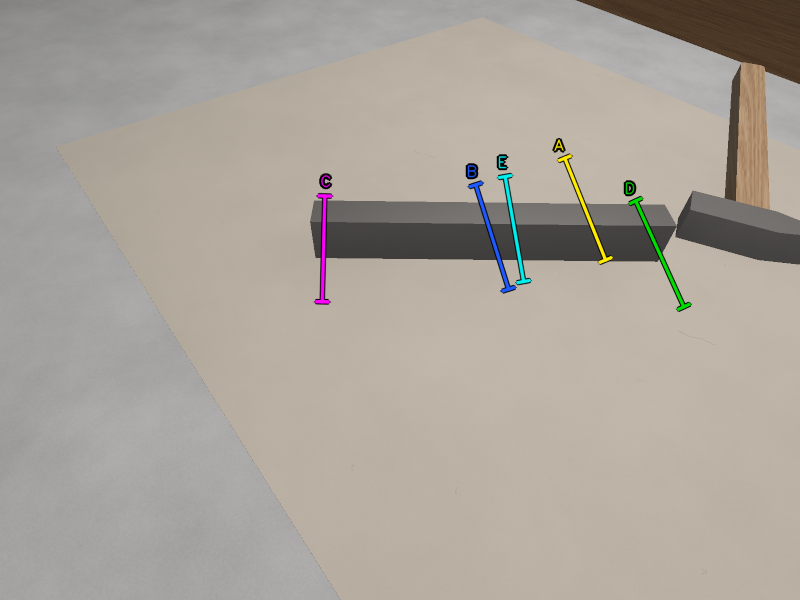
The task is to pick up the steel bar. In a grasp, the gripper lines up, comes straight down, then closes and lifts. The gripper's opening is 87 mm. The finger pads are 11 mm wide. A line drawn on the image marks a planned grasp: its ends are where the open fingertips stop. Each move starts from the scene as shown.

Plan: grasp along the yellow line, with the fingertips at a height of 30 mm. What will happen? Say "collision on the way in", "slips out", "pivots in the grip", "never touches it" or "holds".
never touches it

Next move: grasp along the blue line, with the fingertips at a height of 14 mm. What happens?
It's held firmly, and lifts cleanly.

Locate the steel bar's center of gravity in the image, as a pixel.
(488, 231)
